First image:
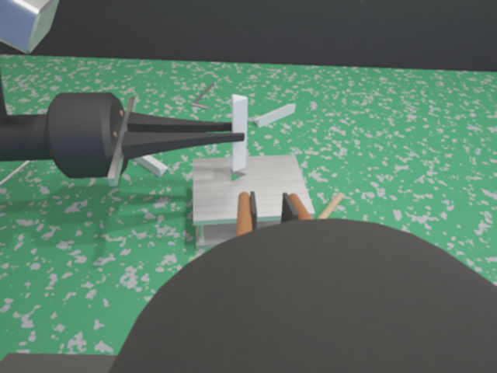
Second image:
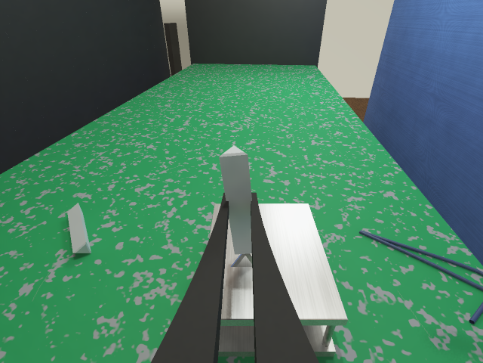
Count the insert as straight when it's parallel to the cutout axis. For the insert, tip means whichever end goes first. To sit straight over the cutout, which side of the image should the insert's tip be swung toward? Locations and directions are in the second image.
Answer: Left

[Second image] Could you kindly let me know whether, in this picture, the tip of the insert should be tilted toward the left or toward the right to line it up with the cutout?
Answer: The tip should be tilted toward the left.
